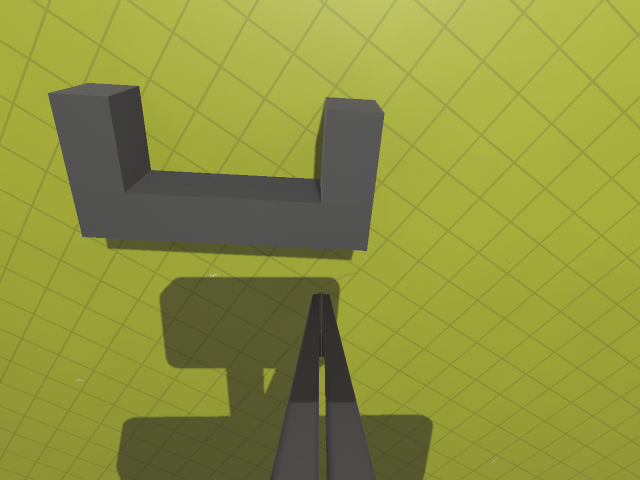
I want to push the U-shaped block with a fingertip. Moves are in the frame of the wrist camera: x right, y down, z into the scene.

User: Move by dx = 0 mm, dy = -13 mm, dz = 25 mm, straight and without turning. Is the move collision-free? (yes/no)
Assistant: no

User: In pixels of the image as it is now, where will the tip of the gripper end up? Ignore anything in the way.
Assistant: (320, 265)
